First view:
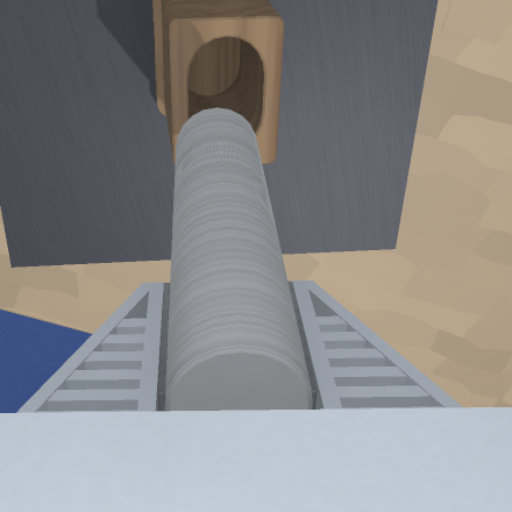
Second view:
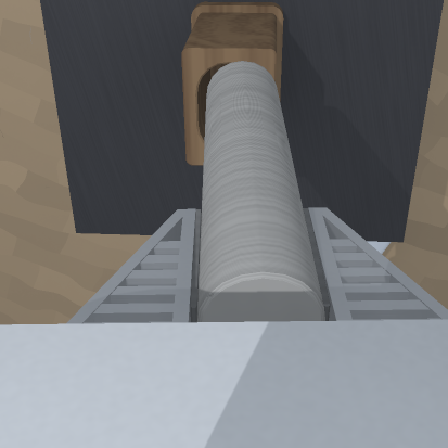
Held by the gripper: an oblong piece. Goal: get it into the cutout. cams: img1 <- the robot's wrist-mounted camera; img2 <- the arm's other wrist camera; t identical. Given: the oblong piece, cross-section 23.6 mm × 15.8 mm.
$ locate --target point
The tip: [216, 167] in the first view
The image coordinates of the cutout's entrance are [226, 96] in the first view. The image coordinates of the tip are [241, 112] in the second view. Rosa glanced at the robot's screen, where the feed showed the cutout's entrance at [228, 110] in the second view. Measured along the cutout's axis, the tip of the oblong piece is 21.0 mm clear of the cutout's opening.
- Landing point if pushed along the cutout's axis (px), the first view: [206, 129]
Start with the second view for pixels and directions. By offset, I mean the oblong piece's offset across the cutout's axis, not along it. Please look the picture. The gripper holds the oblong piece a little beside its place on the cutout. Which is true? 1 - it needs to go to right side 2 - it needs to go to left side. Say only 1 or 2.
2
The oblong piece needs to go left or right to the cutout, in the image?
Left
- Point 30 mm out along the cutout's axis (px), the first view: [245, 148]
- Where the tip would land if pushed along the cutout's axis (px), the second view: [245, 83]
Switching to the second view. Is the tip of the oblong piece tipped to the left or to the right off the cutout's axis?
Left
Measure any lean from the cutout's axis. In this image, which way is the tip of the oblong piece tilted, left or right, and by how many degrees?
Left, 4 degrees
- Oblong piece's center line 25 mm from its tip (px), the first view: [220, 221]
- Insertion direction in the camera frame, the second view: [0.07, -0.55, 0.83]
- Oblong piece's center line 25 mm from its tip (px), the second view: [245, 160]
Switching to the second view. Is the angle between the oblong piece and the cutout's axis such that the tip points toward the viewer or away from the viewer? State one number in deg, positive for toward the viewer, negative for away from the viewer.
1
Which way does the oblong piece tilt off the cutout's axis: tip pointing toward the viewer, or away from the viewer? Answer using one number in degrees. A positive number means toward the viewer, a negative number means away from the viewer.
1
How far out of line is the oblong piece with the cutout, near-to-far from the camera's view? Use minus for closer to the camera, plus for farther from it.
-7.7 mm
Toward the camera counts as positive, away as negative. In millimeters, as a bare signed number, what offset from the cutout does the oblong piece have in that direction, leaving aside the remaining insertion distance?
7.7
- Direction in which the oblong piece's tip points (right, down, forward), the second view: [-0.01, -0.57, 0.82]
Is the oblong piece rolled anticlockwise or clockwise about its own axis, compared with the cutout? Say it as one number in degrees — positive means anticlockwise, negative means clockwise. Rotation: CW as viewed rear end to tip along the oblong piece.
0
